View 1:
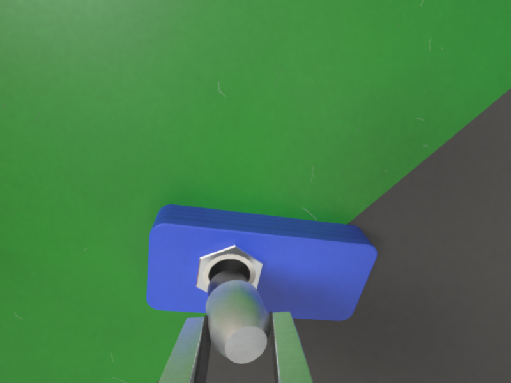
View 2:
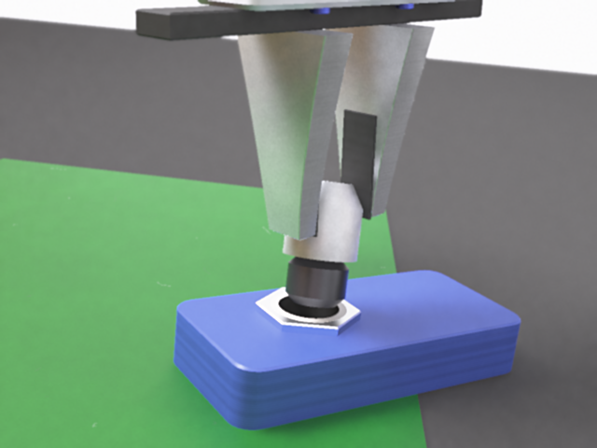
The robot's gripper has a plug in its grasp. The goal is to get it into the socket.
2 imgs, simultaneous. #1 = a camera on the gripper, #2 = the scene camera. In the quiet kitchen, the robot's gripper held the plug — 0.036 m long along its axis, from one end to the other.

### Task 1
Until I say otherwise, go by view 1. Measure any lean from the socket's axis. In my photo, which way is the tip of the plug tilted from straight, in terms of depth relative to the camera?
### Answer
Away from the camera
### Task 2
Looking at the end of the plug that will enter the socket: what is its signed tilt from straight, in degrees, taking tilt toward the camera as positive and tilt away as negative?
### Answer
-10°
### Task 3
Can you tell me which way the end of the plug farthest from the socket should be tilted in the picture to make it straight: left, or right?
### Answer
Left
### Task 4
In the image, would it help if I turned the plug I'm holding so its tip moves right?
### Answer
Yes
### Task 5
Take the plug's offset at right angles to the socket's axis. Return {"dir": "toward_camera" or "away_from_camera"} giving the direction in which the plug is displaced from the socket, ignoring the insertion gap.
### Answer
{"dir": "away_from_camera"}
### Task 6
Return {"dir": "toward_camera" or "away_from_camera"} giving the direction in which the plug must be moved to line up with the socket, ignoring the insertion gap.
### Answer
{"dir": "toward_camera"}
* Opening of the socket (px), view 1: (229, 275)
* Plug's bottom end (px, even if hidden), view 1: (227, 285)
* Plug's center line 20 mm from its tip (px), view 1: (236, 314)
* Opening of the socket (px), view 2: (308, 306)
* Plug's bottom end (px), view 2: (314, 303)
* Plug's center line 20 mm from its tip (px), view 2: (322, 236)
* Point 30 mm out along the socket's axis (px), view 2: (319, 210)
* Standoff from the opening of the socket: 2 mm
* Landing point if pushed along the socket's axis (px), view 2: (313, 311)
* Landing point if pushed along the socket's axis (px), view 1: (227, 281)
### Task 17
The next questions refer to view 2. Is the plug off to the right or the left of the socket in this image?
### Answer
The right
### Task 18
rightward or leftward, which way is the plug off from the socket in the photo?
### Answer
rightward
